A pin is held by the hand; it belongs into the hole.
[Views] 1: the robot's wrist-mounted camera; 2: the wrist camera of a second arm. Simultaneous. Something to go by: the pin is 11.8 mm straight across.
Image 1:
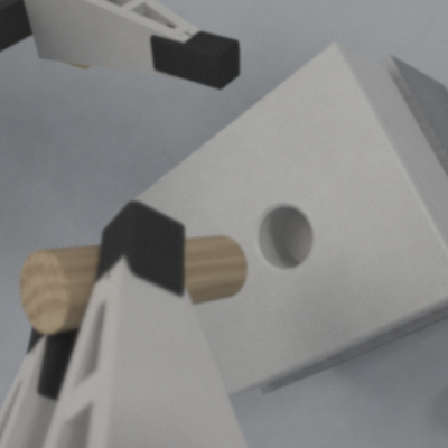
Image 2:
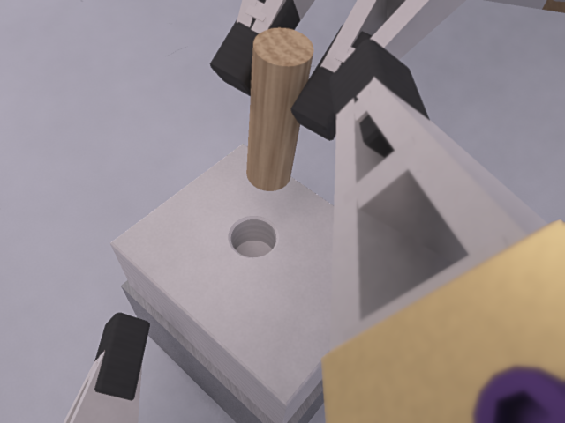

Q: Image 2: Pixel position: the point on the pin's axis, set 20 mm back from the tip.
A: (275, 118)

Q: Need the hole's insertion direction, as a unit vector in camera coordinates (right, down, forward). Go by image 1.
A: [0.62, -0.02, 0.78]

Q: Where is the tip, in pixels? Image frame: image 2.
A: (268, 173)

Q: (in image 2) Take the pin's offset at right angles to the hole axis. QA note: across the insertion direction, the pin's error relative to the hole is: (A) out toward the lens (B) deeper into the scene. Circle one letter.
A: B

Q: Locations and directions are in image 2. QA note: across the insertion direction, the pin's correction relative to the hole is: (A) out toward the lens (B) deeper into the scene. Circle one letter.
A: A

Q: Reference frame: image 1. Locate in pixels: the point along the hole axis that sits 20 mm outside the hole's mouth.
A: (229, 239)

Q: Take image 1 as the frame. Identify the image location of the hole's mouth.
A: (282, 237)

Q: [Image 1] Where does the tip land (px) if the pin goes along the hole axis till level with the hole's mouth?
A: (290, 260)

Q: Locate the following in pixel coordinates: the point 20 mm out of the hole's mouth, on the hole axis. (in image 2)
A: (253, 195)

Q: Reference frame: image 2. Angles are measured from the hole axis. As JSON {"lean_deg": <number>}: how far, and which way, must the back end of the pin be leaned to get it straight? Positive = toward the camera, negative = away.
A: {"lean_deg": -2}

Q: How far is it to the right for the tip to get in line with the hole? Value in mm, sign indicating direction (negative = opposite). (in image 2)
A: -4

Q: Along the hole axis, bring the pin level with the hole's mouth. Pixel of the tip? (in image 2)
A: (266, 227)

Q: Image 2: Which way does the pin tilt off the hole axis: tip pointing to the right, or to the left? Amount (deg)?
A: 3° left

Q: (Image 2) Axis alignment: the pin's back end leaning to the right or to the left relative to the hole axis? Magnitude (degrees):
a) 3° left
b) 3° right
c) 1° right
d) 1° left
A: b

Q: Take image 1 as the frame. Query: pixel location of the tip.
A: (222, 266)

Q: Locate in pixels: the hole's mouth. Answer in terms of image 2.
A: (253, 236)

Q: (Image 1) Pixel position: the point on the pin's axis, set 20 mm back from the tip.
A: (144, 277)

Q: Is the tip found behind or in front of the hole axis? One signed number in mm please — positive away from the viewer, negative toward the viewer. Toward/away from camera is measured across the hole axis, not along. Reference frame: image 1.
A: -2
